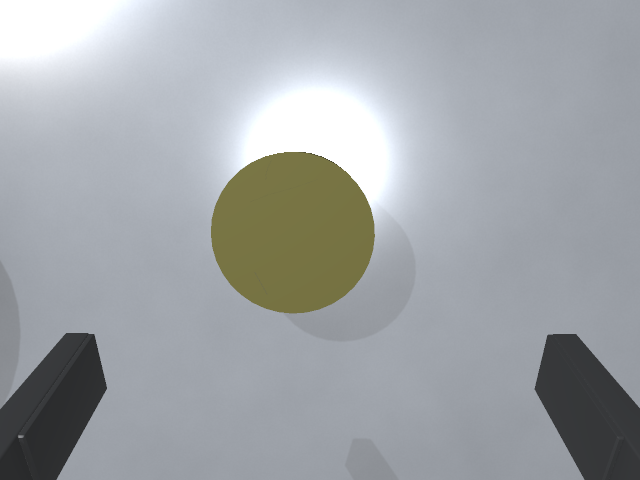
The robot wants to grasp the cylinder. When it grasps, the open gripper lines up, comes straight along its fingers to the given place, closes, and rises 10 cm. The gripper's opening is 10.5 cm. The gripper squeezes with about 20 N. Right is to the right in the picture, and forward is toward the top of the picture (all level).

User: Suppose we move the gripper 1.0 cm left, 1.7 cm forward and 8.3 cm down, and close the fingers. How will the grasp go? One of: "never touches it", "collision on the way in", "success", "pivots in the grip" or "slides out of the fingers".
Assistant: success

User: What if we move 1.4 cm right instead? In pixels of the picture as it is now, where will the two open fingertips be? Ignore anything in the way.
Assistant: [161, 360] and [600, 361]

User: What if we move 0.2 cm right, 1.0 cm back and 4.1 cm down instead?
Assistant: [164, 337] and [488, 338]
